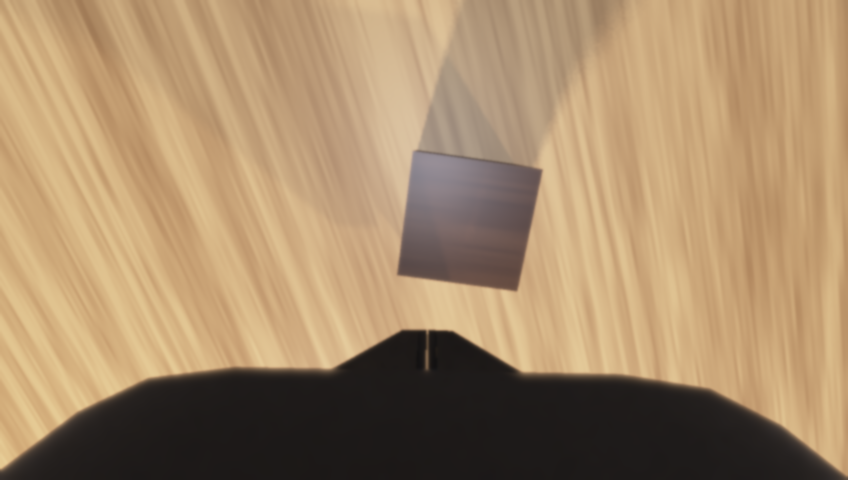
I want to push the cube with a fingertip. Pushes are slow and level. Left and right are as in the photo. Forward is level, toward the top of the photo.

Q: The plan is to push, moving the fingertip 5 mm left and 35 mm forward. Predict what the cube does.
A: It slides, and turns clockwise by about 30° (seen from above).

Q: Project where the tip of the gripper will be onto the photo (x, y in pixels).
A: (405, 207)

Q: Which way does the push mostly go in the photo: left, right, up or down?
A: up
